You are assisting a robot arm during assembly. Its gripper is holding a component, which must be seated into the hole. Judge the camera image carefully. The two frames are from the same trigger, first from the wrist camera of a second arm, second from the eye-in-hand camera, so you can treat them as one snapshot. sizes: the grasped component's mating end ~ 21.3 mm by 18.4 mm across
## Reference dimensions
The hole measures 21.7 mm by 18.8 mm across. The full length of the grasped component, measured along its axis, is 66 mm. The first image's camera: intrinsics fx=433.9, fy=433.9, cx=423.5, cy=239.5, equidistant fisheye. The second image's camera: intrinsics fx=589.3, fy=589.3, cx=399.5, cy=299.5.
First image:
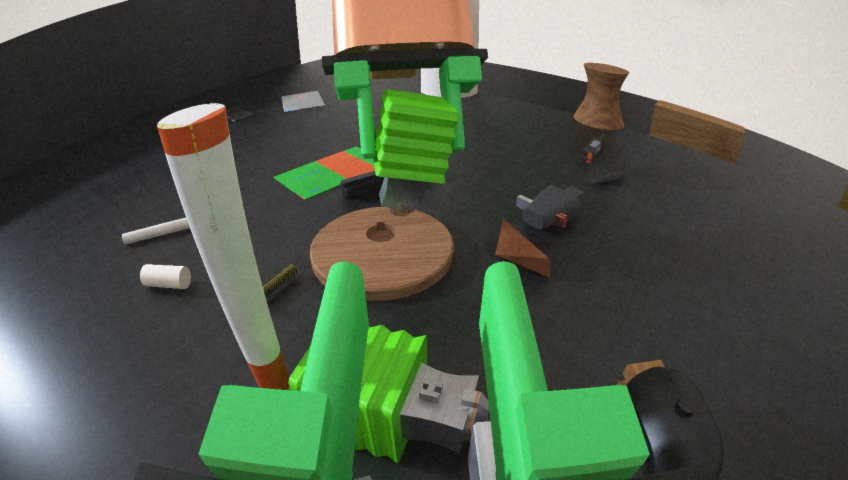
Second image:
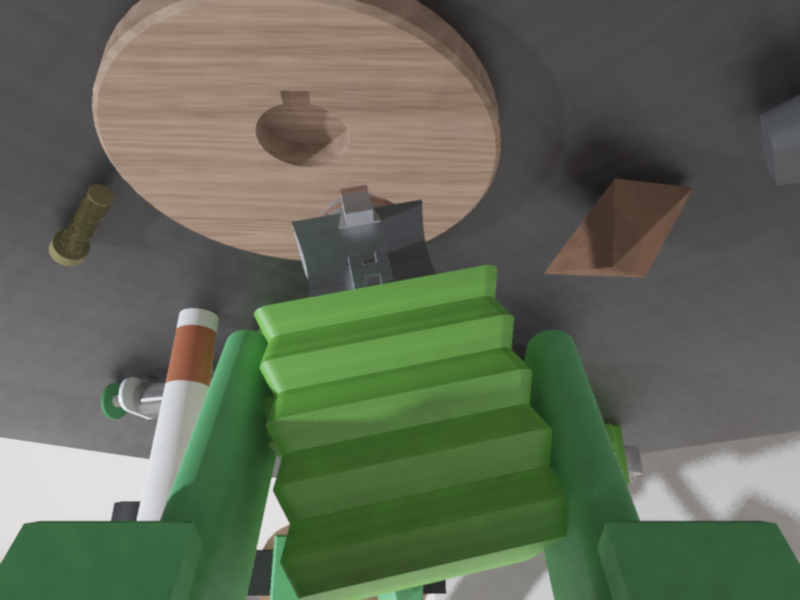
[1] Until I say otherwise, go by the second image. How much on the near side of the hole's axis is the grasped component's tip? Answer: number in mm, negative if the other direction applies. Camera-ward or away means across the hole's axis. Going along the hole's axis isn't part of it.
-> -2
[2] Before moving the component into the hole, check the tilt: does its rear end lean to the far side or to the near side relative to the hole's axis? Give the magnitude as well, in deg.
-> near side, 4.8 degrees
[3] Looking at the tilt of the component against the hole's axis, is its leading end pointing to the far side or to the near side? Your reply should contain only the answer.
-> far side
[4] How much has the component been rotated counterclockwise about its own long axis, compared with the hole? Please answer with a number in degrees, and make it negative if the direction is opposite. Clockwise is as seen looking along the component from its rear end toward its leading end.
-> 1.1
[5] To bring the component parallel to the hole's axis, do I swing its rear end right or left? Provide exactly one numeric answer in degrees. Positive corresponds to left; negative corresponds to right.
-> 11.3
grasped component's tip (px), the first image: (398, 211)
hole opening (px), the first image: (381, 232)
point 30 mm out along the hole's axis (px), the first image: (378, 188)
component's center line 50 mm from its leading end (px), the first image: (414, 128)
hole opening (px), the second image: (303, 137)
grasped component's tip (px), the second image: (354, 212)
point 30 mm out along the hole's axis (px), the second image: (291, 267)
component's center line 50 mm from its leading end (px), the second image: (409, 465)
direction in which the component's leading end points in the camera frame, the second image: [-0.21, -0.86, 0.47]
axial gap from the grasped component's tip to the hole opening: 16 mm
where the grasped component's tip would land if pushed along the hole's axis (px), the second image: (357, 148)
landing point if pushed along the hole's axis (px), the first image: (399, 234)
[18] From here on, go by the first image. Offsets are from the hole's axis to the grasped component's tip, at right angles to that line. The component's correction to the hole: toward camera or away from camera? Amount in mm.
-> Away from camera, 3 mm.
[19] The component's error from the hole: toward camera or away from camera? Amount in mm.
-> Toward camera, 3 mm.
